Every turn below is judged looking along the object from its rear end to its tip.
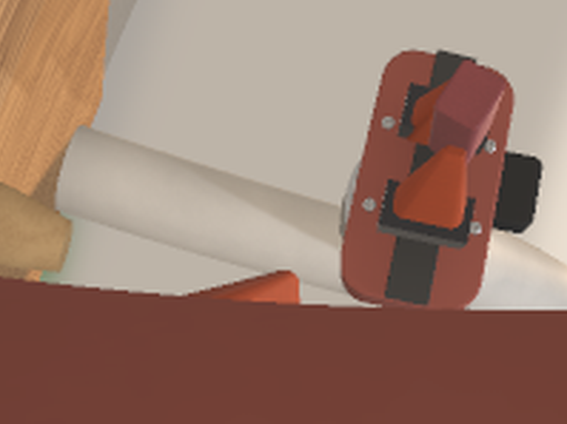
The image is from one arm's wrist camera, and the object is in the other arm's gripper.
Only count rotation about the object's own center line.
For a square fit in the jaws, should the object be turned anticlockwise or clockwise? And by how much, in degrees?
clockwise, 19°

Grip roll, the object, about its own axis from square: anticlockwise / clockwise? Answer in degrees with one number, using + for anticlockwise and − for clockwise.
19

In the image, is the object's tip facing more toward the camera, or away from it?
toward
